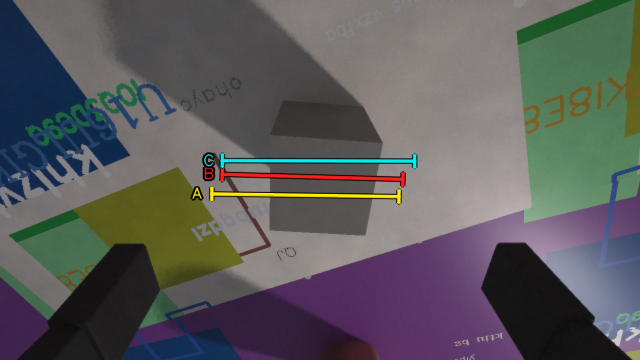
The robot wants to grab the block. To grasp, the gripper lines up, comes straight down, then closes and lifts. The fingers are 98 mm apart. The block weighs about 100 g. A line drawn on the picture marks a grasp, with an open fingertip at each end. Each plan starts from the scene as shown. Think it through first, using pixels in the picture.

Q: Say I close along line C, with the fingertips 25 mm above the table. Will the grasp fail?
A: Open fingertips: [222, 160] and [414, 161]
Way in: clear.
The fingers overlap it by 30 mm from their tips.
Width at the pads: 44 mm
Once gripped, the pads press on it head-on.
Weight: about 100 g
Center of mass: [320, 162], 2 mm horizontally from the middle of where it's gripped
The pads can hold that.
Answer: No

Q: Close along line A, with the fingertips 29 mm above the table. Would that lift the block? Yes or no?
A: Open fingertips: [211, 193] and [398, 196]
Way in: clear.
The fingers overlap it by 26 mm from their tips.
Width at the pads: 44 mm
Once gripped, the pads press on it head-on.
Weight: about 100 g
Center of mass: [320, 162], 20 mm horizontally from the middle of where it's gripped
The pads can hold that.
Answer: Yes
